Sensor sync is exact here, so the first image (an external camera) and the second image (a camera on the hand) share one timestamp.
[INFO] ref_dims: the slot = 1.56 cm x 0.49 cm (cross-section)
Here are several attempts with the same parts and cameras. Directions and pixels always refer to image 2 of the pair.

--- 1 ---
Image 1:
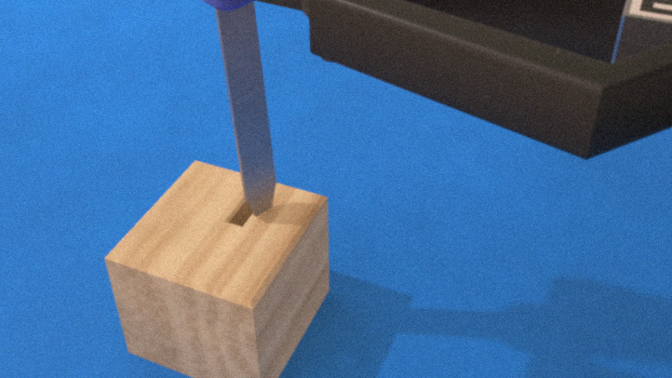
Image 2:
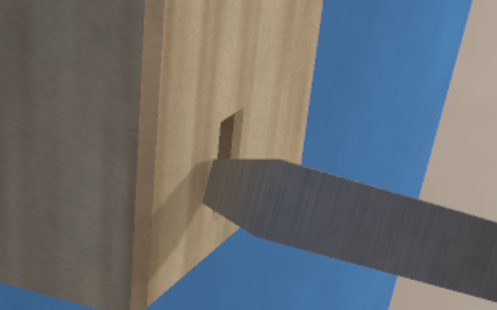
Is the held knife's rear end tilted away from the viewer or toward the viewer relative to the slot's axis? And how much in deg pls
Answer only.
away, 3°
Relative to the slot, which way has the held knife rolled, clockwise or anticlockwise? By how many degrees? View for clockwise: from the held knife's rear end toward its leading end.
clockwise, 21°

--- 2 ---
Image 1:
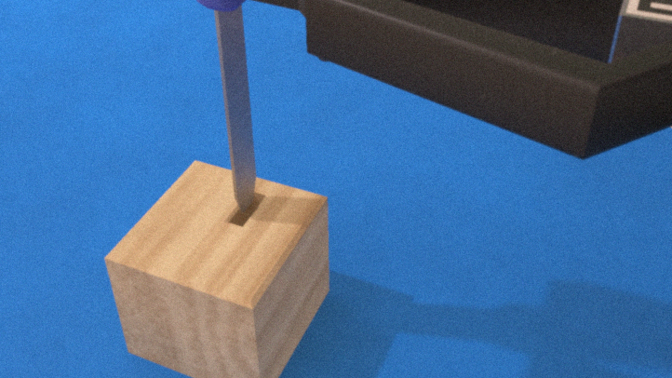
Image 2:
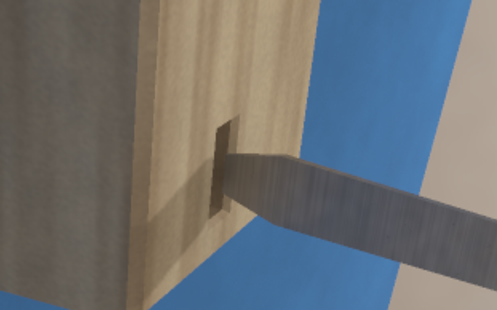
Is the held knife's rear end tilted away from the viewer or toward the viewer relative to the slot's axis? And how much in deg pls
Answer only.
0°
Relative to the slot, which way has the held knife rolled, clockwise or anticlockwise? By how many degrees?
0°
